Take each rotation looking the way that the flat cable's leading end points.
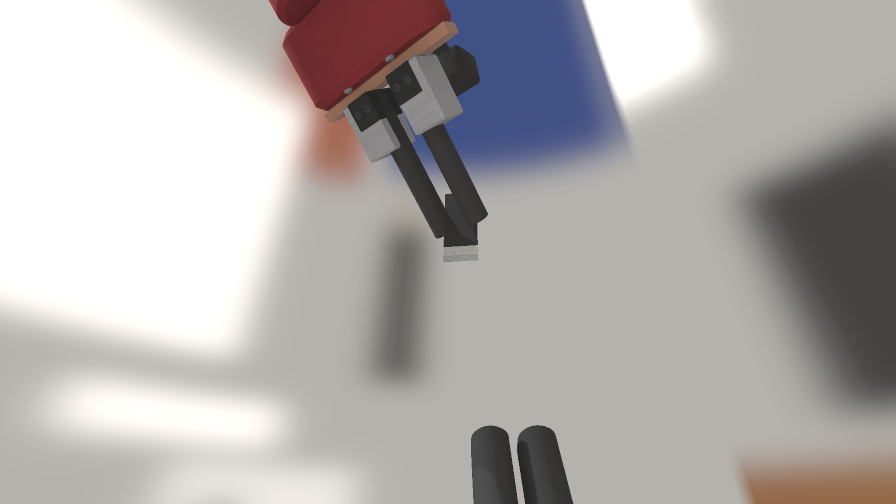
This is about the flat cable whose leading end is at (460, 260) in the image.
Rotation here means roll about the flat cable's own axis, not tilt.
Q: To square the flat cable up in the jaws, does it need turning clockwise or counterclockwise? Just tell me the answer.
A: Clockwise

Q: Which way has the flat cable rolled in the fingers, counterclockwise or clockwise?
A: Counterclockwise
